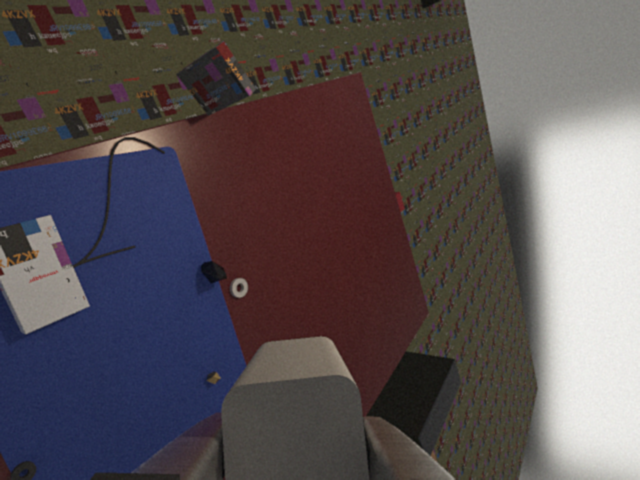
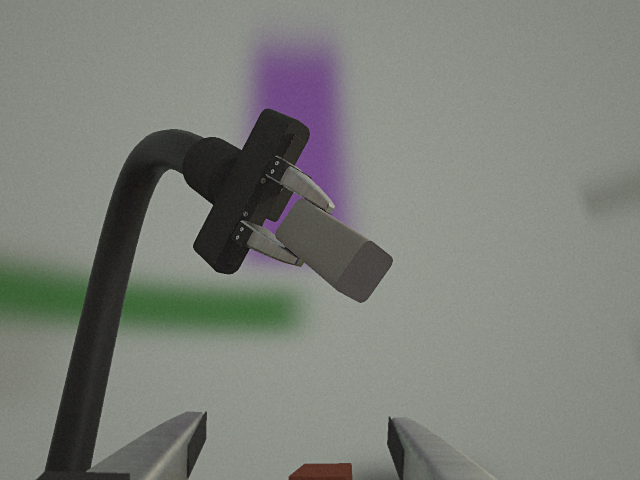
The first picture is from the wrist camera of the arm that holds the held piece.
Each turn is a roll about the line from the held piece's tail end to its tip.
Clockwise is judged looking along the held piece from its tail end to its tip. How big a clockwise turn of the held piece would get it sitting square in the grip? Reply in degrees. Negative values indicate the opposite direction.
8
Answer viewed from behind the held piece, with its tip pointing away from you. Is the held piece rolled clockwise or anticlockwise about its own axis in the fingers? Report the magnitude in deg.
8° anticlockwise
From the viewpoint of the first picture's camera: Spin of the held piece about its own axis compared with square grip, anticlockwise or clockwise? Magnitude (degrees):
8° anticlockwise
